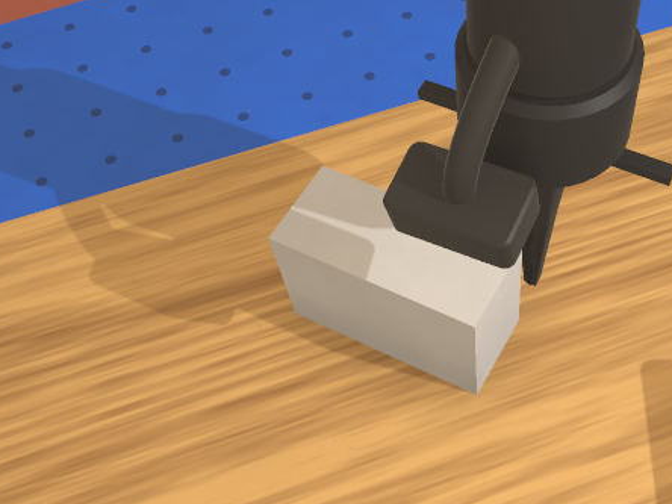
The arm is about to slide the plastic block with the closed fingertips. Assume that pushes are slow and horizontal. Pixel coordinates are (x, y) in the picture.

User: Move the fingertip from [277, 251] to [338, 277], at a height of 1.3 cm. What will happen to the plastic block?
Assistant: It slides along with almost no turn.
